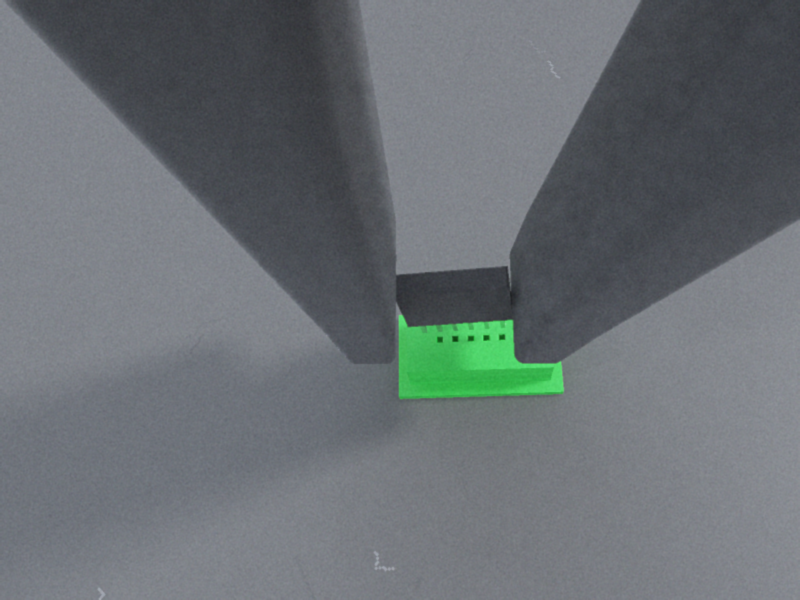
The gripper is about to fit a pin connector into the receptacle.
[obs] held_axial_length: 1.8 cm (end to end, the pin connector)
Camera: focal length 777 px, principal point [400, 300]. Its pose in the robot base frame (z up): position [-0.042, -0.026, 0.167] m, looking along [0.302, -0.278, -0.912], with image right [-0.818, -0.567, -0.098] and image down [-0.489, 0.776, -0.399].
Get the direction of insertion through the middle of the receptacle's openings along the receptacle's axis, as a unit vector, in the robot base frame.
[0.00, 0.00, -1.00]

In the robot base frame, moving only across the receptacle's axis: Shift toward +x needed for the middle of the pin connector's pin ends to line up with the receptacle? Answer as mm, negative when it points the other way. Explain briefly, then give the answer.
Move to the right ≈ 2.3 mm, along [-0.82, -0.57, 0.00]
Move away from the viewer ≈ -0.6 mm, along [0.57, -0.82, 0.00]
x: 2.3 × -0.82 + -0.6 × 0.57 = -2.2 mm
Answer: -2.2

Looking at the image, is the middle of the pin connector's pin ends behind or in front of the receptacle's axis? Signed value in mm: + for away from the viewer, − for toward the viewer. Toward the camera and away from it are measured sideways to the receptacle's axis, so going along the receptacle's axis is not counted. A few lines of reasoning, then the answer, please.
Bottom at [463, 328], receptacle at [478, 337]
Gap along the axis ≈ 2.8 mm
Pushed straight in, it lands at [464, 334]
Its miss has a component of 3.6 px away from the viewer
Scale that way ≈ 5.67 px/mm
Offset = 3.6 / 5.67 = 0.6 mm
Answer: 0.6

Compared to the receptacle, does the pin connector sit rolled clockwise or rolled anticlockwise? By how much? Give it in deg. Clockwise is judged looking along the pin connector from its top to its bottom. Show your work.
Across its bottom, its midline runs from [422, 331] to [505, 325]
Matched to the receptacle, that would run from [422, 331] to [505, 325]
So it's rolled about 0°
Answer: 0°

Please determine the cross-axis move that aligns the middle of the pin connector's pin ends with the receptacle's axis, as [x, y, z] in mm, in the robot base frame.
[-2.3, -0.8, 0.0]
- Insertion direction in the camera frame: [0.10, 0.40, 0.91]
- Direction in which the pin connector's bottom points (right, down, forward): [0.18, 0.40, 0.90]
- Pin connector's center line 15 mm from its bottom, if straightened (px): [461, 290]
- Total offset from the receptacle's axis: 2.4 mm
